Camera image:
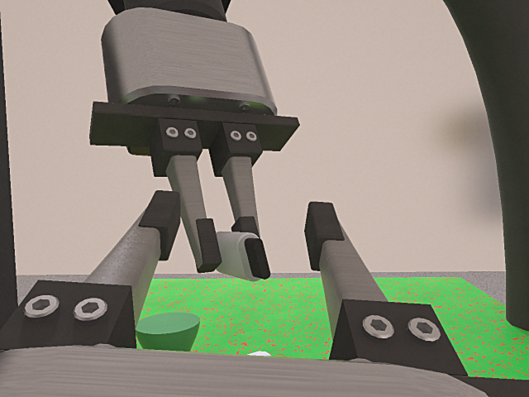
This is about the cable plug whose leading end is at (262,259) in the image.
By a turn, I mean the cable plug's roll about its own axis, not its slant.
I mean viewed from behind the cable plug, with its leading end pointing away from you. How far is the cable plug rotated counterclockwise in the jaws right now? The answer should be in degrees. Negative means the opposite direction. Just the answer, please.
-13

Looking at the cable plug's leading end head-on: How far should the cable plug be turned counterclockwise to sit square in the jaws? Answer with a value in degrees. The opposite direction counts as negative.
-13
